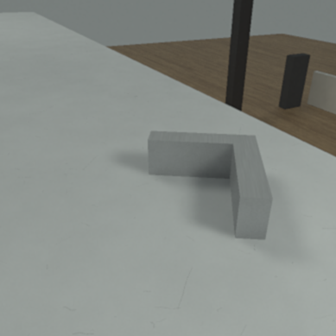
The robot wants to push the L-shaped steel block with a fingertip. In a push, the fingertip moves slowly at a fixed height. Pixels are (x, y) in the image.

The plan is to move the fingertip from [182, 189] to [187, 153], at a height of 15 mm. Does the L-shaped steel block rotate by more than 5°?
Yes

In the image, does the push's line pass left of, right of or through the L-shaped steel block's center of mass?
Left of it

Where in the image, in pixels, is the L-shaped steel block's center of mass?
[221, 168]

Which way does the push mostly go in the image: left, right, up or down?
up
